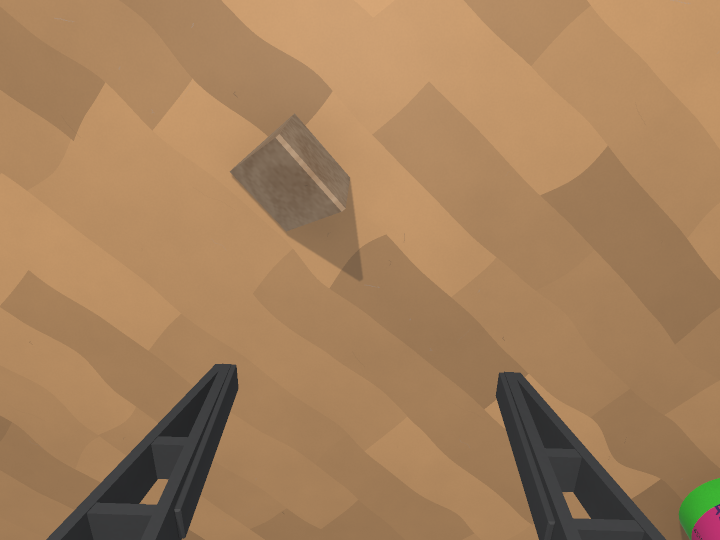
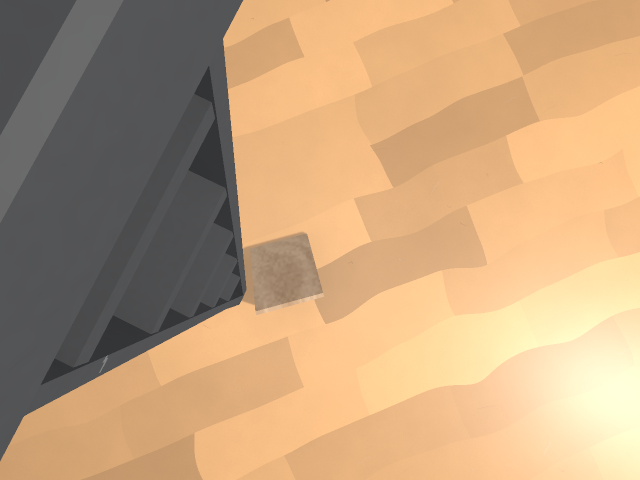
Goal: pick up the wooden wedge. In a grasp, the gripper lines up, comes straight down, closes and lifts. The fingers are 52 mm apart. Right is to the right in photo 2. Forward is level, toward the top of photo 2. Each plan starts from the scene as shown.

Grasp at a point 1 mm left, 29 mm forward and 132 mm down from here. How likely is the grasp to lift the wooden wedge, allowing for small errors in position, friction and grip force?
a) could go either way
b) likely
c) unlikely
c

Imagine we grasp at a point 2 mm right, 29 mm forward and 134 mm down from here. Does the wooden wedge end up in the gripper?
No

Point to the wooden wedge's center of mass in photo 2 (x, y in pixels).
(287, 279)

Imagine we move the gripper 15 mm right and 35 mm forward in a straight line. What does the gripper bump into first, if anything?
Nothing

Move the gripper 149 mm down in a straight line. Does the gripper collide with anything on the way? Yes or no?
Yes
